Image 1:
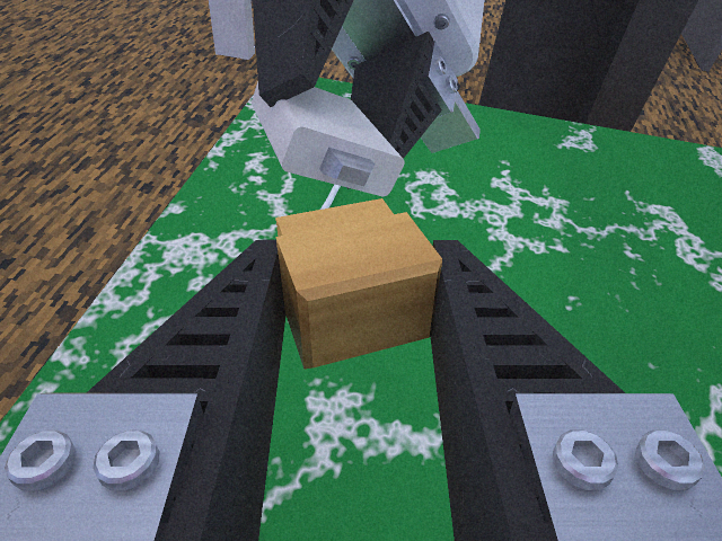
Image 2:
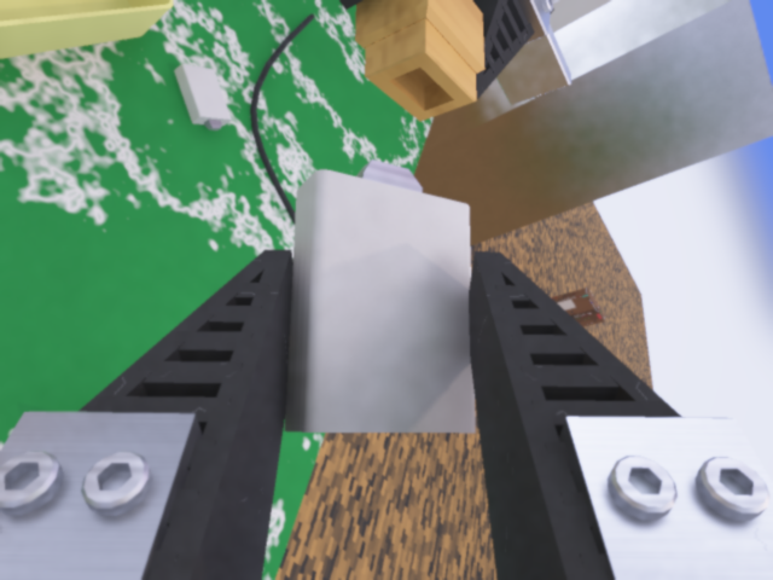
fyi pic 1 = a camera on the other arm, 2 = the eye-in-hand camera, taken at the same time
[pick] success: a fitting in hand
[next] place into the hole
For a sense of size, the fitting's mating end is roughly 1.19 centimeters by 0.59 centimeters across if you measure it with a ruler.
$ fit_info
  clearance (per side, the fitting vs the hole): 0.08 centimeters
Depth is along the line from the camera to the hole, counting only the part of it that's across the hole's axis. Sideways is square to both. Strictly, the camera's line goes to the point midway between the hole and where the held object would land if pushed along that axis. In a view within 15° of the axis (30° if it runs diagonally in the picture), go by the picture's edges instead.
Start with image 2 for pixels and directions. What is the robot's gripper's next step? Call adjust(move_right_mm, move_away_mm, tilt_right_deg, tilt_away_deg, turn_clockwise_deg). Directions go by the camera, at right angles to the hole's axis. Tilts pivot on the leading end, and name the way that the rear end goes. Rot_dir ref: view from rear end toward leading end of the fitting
adjust(7.1, 10.0, 0, 0, 25)
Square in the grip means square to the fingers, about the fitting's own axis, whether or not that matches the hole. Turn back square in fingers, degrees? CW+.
-28.5°
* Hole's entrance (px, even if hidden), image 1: (331, 238)
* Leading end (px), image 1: (353, 176)
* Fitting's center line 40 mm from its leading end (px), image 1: (309, 112)
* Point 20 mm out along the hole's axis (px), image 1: (305, 188)
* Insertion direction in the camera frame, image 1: [0.33, 0.60, -0.73]
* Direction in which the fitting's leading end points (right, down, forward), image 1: [0.33, 0.60, -0.73]
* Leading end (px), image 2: (385, 168)
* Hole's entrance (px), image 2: (422, 90)
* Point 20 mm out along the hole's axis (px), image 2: (423, 178)
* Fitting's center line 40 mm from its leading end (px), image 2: (383, 392)
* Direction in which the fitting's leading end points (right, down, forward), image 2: [0.01, -0.97, 0.24]
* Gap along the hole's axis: 22.6 mm
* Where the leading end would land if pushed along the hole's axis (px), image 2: (386, 60)
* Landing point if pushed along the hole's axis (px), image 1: (389, 228)
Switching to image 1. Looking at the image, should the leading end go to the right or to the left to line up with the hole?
Left
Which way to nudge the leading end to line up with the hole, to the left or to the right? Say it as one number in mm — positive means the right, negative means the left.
-11.0
